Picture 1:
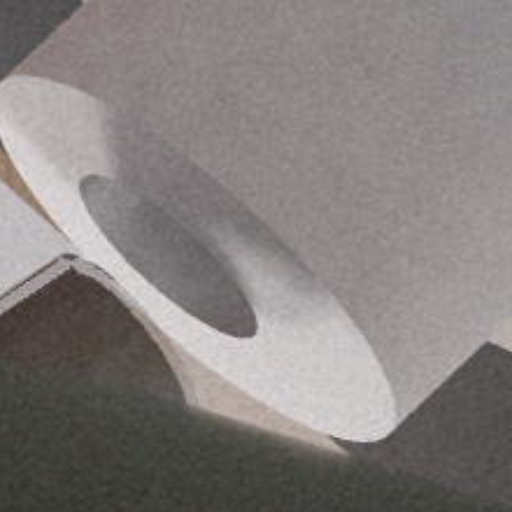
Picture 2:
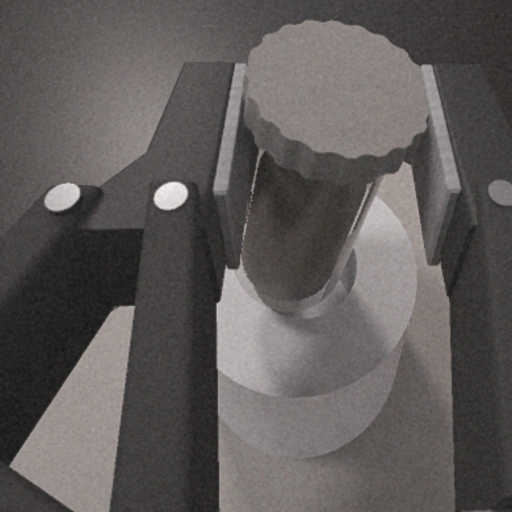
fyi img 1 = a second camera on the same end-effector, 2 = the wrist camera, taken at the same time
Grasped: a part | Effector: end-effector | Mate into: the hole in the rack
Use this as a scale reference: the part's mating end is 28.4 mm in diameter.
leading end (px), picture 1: (133,341)
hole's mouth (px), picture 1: (163,257)
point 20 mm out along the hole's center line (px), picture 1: (52,362)
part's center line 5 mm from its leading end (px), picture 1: (100,363)
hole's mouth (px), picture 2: (304,264)
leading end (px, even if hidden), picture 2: (288,257)
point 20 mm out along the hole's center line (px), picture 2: (304,223)
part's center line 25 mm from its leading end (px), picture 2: (304,202)
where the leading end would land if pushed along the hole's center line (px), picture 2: (288,279)
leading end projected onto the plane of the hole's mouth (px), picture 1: (198,279)
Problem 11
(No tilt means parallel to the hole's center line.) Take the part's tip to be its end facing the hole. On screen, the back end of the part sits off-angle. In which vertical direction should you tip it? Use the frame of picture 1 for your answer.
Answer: Down
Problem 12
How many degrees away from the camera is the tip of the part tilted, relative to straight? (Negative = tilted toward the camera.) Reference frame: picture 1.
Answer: 3°
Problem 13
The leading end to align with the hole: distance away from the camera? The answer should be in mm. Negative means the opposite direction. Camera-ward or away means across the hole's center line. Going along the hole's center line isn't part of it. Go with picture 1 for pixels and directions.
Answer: +3
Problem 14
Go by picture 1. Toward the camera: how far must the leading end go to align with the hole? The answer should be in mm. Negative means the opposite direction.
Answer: -3
